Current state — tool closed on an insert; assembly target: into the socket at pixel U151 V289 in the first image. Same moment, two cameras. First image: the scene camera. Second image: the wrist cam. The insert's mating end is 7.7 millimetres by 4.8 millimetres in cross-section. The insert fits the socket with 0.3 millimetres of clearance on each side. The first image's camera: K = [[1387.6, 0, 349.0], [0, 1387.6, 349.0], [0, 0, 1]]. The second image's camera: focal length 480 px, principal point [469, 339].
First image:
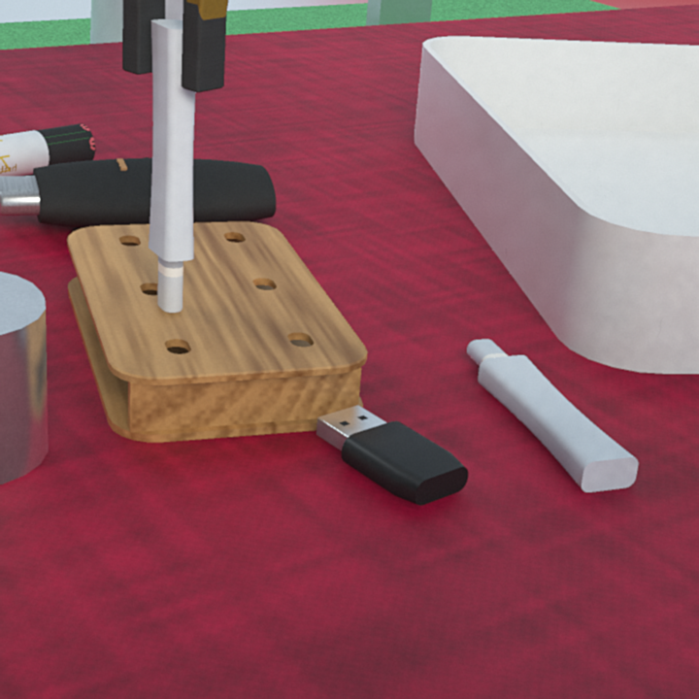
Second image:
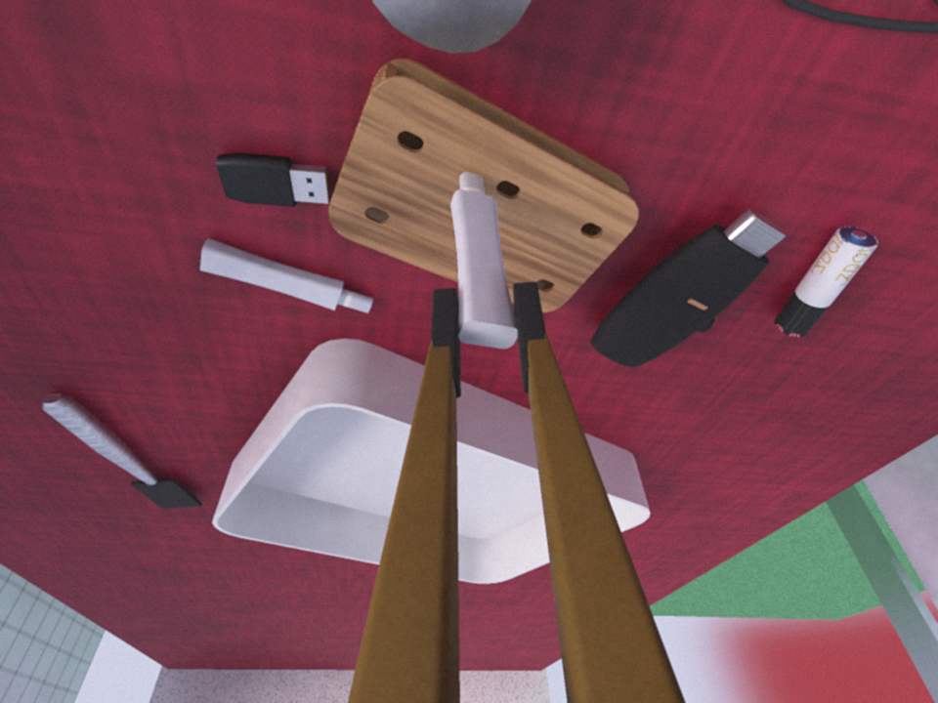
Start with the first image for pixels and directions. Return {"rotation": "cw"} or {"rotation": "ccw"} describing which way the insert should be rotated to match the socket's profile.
{"rotation": "cw"}

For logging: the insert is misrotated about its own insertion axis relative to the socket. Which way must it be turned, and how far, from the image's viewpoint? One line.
clockwise 11 degrees

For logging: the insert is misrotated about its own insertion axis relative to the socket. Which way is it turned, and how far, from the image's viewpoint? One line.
counterclockwise 11 degrees

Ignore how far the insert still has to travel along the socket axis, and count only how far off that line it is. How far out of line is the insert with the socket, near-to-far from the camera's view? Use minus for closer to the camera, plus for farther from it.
-12.2 mm

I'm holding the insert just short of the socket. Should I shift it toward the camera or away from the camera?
I should shift it away from the camera.

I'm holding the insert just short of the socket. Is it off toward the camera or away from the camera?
It's off toward the camera.

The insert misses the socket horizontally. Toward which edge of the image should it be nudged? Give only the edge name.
left

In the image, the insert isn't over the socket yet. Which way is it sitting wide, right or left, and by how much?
Right, 4.5 mm

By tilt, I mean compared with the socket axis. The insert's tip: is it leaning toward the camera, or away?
toward

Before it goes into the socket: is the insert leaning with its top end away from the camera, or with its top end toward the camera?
away

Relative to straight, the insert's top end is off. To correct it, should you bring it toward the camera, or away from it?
toward

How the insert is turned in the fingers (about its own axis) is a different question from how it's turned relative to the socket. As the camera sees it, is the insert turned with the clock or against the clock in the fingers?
with

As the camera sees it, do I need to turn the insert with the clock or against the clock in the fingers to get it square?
against
